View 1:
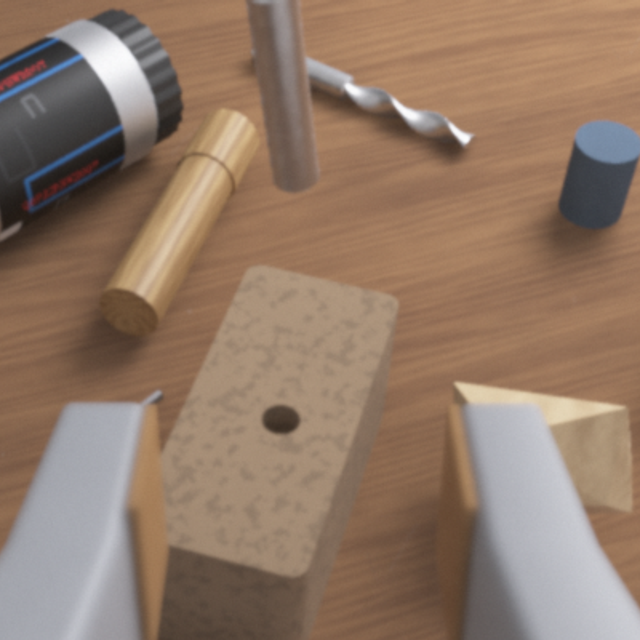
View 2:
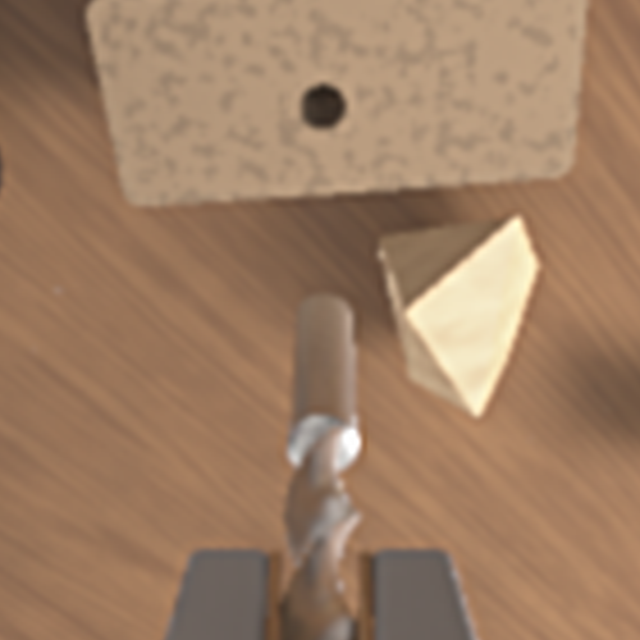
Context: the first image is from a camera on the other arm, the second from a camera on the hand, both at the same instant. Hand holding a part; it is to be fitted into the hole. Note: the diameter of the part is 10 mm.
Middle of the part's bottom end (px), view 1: (296, 181)
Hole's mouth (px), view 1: (280, 419)
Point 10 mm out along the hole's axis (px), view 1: (281, 394)
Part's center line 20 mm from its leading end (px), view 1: (285, 99)
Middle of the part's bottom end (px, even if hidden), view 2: (323, 319)
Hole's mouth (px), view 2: (323, 107)
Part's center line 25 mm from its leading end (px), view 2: (322, 387)
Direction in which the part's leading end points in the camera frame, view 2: [0.01, -0.63, 0.78]
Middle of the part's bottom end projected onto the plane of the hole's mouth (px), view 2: (322, 113)
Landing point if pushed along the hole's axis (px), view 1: (285, 421)
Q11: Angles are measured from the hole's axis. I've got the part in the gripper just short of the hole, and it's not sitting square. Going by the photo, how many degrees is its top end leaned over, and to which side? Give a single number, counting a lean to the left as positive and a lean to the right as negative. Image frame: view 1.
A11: 9°
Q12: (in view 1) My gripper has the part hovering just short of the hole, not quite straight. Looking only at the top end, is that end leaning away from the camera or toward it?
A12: Away from the camera.
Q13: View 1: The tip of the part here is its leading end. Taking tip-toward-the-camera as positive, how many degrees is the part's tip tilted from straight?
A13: 3 degrees
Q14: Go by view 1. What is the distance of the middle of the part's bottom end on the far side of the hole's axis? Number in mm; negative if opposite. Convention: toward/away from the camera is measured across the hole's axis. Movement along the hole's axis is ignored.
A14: 0
